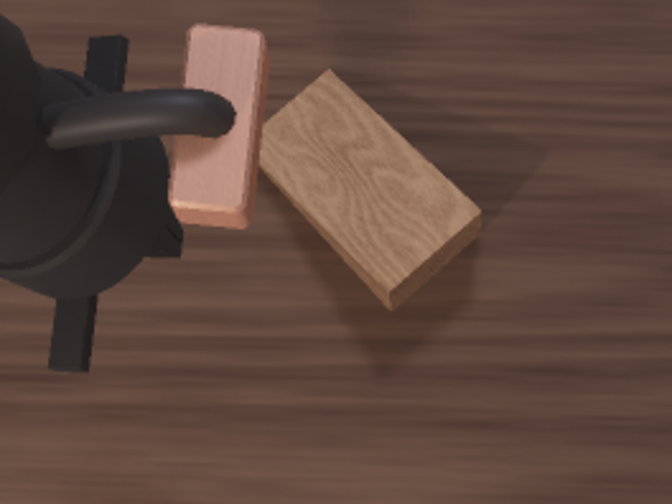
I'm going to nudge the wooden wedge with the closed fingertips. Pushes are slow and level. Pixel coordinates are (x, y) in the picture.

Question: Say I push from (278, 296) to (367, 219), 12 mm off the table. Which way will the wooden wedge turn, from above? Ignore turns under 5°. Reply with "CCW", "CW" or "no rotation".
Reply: no rotation
